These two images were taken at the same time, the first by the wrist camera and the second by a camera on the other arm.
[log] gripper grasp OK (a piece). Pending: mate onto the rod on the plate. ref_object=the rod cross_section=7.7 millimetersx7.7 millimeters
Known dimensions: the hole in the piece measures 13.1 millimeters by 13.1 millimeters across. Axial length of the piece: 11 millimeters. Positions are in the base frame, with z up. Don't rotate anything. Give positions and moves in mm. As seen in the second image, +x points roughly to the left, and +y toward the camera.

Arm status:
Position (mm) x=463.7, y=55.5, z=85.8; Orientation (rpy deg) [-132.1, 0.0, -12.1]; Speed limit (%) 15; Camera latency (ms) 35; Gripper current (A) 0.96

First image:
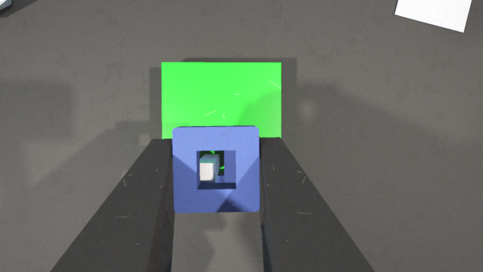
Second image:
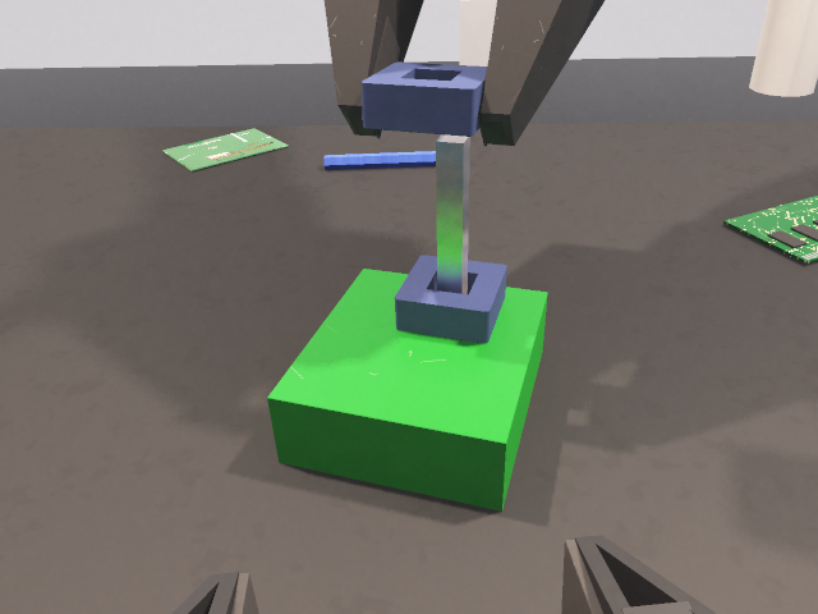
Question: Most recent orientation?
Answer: [-132.1, 0.0, -12.1]

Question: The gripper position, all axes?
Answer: x=463.7, y=55.5, z=85.8

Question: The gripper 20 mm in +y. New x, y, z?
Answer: x=463.7, y=75.5, z=85.8
